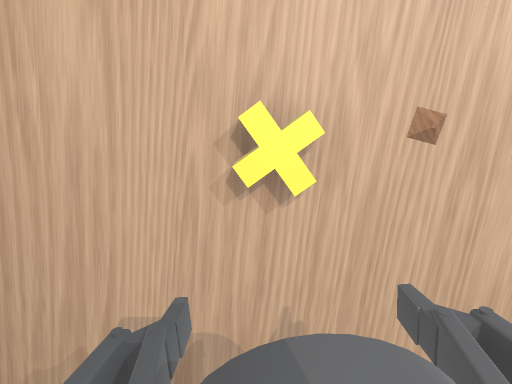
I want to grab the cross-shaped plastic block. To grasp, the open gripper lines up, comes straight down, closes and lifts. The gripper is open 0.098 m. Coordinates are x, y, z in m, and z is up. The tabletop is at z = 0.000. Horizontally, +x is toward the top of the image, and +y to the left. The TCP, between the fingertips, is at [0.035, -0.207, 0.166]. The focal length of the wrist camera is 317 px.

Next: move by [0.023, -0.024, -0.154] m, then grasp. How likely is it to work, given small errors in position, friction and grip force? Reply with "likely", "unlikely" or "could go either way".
unlikely

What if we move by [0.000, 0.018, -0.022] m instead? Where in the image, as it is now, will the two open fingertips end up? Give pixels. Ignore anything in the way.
[165, 289] and [346, 278]

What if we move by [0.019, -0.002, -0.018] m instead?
[199, 259] and [389, 247]

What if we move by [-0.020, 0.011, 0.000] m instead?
[169, 348] and [370, 337]

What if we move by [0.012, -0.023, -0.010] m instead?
[238, 279] and [437, 267]
